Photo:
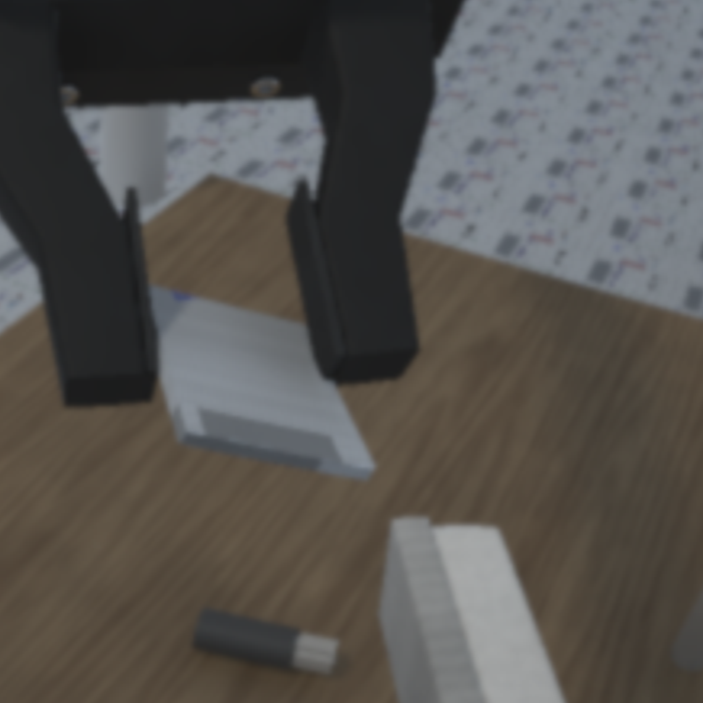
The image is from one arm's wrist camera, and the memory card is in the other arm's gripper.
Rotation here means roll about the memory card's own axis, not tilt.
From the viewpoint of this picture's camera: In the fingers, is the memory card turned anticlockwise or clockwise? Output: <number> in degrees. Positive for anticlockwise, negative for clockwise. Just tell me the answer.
-21
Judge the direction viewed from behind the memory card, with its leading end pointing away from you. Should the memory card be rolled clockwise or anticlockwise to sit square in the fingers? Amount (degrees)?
clockwise, 21°
